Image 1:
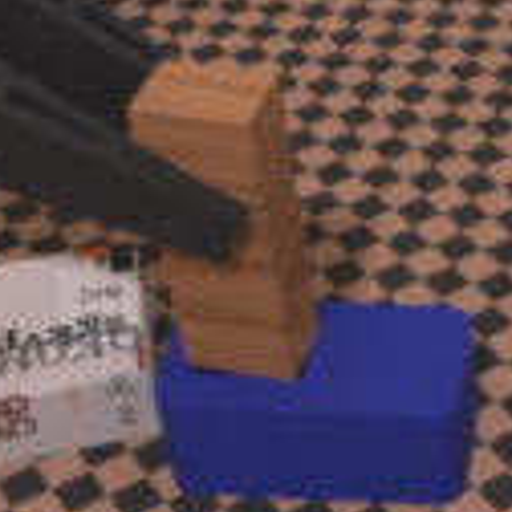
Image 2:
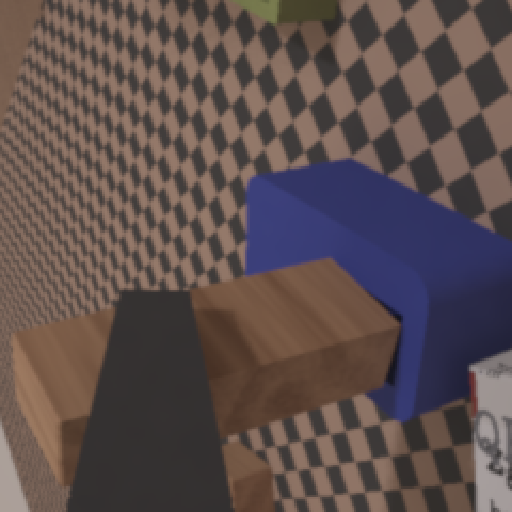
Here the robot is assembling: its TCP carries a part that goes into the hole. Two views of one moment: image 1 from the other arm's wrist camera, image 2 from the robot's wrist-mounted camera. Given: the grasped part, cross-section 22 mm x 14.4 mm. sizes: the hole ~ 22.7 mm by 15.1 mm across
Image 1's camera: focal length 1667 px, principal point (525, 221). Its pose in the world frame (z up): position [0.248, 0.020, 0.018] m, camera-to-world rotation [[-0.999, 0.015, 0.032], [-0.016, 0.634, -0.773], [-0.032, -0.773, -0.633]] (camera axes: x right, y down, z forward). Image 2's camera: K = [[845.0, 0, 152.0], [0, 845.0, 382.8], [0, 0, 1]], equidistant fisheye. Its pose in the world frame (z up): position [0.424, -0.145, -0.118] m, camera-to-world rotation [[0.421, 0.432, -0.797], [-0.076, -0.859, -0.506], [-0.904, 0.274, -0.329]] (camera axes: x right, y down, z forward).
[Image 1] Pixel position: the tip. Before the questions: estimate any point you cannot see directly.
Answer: (253, 348)
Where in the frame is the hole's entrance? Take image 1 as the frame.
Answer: (254, 347)
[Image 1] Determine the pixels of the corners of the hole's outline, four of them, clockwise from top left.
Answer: (206, 318), (318, 323), (303, 376), (188, 372)
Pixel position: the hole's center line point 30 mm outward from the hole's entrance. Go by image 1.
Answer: (232, 229)
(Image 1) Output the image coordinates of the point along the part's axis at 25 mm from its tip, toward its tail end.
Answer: (235, 253)
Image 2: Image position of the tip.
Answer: (358, 320)
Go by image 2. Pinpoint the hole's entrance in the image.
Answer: (360, 324)
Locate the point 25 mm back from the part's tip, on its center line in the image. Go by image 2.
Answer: (243, 352)
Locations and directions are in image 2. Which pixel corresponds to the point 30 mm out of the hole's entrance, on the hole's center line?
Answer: (220, 367)
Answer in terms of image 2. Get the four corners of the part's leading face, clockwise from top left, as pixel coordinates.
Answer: (333, 260), (400, 325), (383, 382), (321, 316)
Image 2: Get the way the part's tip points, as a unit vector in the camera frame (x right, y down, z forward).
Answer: [0.91, -0.25, 0.34]
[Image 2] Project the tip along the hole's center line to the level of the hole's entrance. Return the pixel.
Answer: (360, 320)
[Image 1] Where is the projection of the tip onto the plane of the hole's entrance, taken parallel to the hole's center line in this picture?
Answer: (254, 350)
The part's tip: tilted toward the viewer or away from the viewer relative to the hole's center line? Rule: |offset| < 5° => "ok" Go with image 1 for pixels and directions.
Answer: ok
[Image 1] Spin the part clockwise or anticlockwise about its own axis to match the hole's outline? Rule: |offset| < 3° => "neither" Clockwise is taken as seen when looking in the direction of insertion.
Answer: Anticlockwise
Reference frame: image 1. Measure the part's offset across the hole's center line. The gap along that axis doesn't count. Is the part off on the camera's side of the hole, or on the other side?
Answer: the camera's side
